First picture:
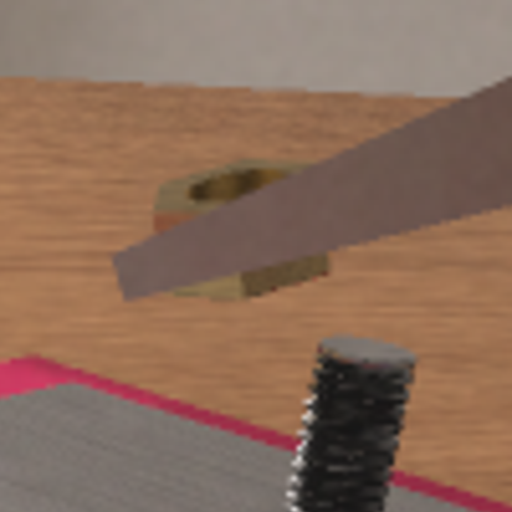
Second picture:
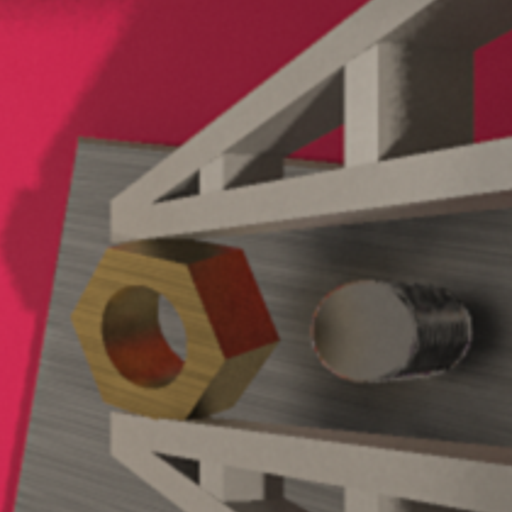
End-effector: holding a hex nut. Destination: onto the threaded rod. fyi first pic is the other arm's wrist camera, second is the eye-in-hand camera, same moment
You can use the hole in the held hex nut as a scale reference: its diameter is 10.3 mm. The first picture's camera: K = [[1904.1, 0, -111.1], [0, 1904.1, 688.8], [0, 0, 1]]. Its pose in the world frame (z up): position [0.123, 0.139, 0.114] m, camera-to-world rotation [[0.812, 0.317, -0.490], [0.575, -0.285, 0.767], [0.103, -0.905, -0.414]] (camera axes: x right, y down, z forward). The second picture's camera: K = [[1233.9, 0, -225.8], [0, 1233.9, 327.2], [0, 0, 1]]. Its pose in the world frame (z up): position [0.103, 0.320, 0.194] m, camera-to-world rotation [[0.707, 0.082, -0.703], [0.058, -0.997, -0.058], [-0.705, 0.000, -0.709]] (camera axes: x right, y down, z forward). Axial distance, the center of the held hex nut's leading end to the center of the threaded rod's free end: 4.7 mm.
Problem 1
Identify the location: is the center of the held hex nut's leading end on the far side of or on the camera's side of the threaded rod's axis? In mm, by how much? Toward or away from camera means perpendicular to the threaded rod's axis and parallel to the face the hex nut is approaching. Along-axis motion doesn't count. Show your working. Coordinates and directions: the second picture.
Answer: The second picture: leading end at [199, 318], threaded rod at [361, 331]
The first picture: leading end at [248, 270], threaded rod at [368, 348]
Let g be the gap along the axis, d the offset away from the second picture's camera, and s the offset downward in the second picture
s ≈ -1.2 mm
In the second picture it looks 14.5 mm out along the axis: 0.33 g + 0.94 d + 0.01 s = 14.5
In the first picture it looks 5.6 mm out along the axis: 0.98 g + 0.06 d - 0.21 s = 5.6
Solving: g = 4.6 mm, d = 13.8 mm
So: far side, 13.8 mm

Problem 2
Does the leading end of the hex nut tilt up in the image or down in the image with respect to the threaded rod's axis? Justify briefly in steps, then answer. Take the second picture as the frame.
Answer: Leading end at [199, 318]
10 mm back along its center line: [132, 340]
If it were straight, that would be at [150, 318]
The difference has a component of 22.8 px down in the image
At about 10.59 px/mm, that's 22.8 / 10.59 = 2.2 mm
Its back end leans asin(2.2 / 10) = 13° that way, so its leading end points up in the image
So: up

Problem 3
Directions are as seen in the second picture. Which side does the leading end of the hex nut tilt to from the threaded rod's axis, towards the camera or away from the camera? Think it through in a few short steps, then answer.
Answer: Leading end at [199, 318]
10 mm back along its center line: [132, 340]
If it were straight, that would be at [150, 318]
The difference has a component of 21.0 px away from the camera
At about 9.72 px/mm, that's 21.0 / 9.72 = 2.2 mm
Its back end leans asin(2.2 / 10) = 13° that way, so its leading end points towards the camera
So: towards

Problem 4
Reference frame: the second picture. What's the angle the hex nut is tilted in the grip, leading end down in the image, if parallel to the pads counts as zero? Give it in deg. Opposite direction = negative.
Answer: -12
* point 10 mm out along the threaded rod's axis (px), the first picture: [390, 244]
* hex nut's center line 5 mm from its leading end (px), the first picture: [242, 221]
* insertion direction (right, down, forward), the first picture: [-0.10, 0.90, 0.41]
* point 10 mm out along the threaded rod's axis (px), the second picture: [319, 331]
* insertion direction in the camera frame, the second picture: [0.71, 0.00, 0.71]
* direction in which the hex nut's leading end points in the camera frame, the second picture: [0.83, -0.21, 0.52]
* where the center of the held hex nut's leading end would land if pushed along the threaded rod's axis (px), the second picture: [221, 318]
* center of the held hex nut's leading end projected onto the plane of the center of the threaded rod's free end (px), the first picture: [239, 316]
